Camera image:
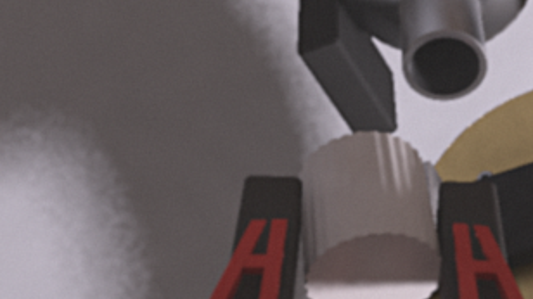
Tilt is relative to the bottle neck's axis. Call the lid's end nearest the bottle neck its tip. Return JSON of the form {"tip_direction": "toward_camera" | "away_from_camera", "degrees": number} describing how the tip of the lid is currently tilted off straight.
{"tip_direction": "toward_camera", "degrees": 8}

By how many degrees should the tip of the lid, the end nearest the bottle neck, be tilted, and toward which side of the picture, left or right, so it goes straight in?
6° to the right

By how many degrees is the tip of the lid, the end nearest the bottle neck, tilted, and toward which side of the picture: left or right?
6° to the left

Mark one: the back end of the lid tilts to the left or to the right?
right

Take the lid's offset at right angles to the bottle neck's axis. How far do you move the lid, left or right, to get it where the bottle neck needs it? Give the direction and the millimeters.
15 mm right

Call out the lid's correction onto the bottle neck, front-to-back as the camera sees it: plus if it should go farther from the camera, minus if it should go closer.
-13 mm
